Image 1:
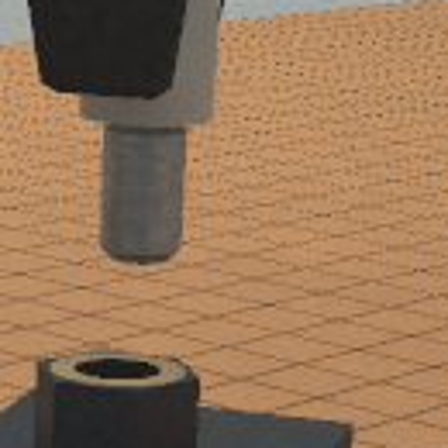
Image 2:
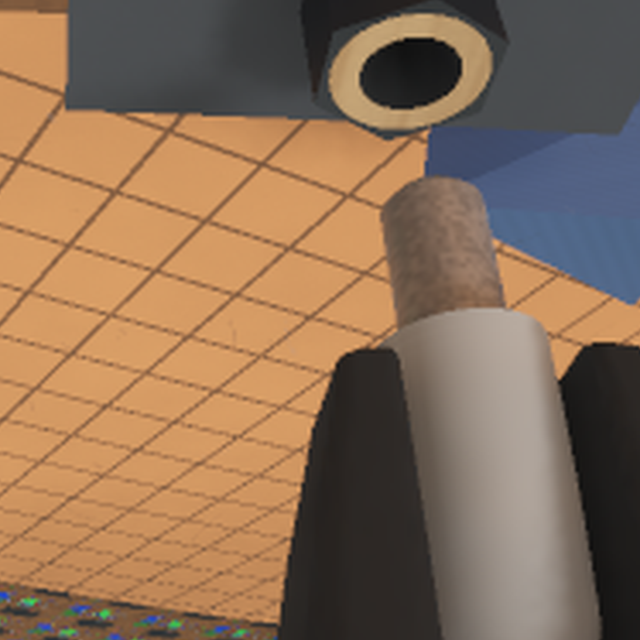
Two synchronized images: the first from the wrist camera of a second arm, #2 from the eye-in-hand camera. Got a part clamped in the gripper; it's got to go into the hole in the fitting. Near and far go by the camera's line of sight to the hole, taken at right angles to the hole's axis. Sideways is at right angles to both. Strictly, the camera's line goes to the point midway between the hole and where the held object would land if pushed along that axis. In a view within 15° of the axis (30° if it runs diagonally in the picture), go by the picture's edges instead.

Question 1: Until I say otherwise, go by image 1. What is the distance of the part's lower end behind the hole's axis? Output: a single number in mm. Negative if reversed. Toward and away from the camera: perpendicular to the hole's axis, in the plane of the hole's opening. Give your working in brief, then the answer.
Image 1: tip at (139, 258), hole at (117, 369)
Image 2: tip at (429, 198), hole at (411, 74)
Let g be the gap along the axis, d the offset away from image 1's camera, and s the offset to the right in image 1
s ≈ 1.7 mm
In image 1 it looks 11.0 mm out along the axis: 0.97 g + 0.24 d = 11.0
In image 2 it looks -0.7 mm across the axis (right is positive): 0.99 d - 0.13 s = -0.7
Solving: g = 11.5 mm, d = -0.5 mm
Answer: -0.5
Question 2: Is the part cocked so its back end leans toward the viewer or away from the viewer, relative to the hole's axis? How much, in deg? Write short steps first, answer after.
If it were straight, the part would be seen about 79° from end-on
It's seen about 79° from end-on
Its back end leans 79 - 79 = 0°
Answer: 0 deg
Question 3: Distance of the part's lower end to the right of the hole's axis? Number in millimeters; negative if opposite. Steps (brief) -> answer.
Tip at (139, 258), hole at (117, 369)
Gap along the axis ≈ 11.4 mm
Pushed straight in, it lands at (134, 371)
Its miss has a component of 16.8 px to the right
Scale that way ≈ 9.93 px/mm
Offset = 16.8 / 9.93 = 1.7 mm
Answer: 1.7
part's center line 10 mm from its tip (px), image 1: (143, 157)
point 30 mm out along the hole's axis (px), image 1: (130, 67)
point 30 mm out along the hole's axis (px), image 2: (475, 402)
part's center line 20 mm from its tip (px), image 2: (471, 433)
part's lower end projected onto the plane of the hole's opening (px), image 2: (406, 88)
